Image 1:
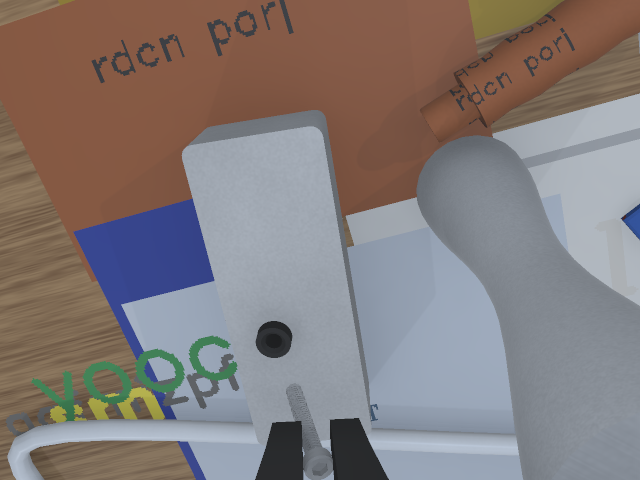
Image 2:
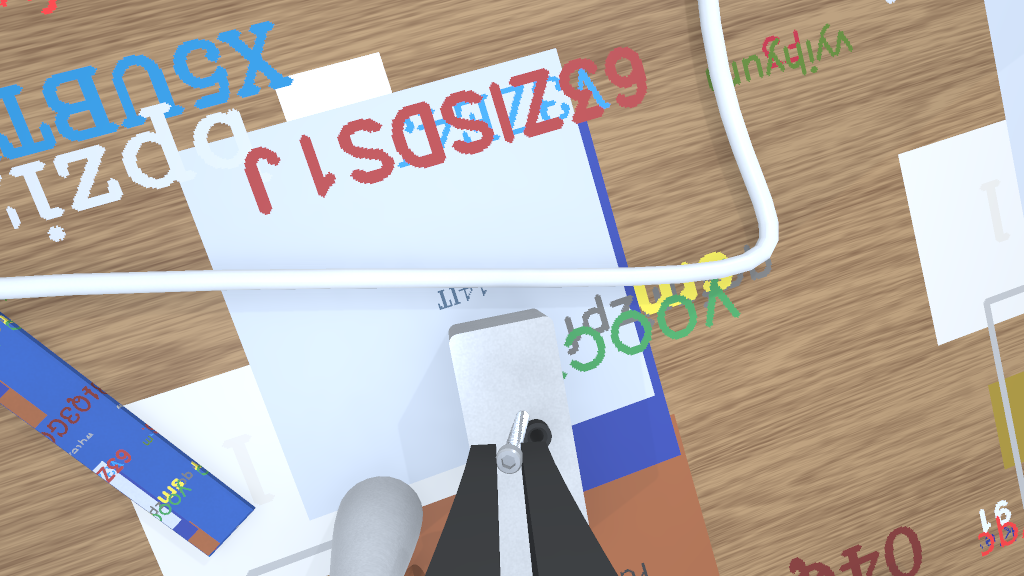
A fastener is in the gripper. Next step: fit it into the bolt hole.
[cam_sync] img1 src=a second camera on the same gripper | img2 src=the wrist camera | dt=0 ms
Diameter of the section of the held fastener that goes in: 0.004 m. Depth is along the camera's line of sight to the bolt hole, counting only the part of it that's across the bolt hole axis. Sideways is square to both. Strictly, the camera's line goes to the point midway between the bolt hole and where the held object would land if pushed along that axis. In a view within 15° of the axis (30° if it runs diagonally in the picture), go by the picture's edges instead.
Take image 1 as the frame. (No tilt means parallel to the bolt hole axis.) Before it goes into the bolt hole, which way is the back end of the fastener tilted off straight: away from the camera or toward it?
The back end is tilted 5° toward the camera.
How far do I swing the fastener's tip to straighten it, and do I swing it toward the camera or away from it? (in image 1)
5°, toward the camera
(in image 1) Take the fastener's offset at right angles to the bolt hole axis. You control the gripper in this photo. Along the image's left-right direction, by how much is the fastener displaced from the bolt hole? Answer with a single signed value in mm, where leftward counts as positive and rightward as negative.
-6.8 mm
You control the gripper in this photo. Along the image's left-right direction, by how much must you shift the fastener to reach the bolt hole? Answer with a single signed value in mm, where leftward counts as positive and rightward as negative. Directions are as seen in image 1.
+6.8 mm
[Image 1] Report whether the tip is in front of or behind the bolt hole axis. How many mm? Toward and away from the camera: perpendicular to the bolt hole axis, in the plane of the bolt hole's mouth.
7.9 mm behind
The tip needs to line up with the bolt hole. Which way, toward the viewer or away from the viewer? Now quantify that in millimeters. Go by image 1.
7.9 mm toward
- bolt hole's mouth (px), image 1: (273, 343)
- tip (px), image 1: (293, 390)
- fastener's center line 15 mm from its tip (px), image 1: (306, 429)
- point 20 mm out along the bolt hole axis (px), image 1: (262, 394)
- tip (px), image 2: (522, 416)
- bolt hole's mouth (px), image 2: (537, 437)
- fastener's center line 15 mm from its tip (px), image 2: (515, 439)
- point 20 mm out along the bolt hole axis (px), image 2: (551, 466)
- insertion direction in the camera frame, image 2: [-0.14, -0.08, 0.99]
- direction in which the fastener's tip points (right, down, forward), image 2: [0.14, -0.12, 0.98]
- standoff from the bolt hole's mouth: 6.6 mm
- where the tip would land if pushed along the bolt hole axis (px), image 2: (519, 409)
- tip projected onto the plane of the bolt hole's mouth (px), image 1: (295, 373)
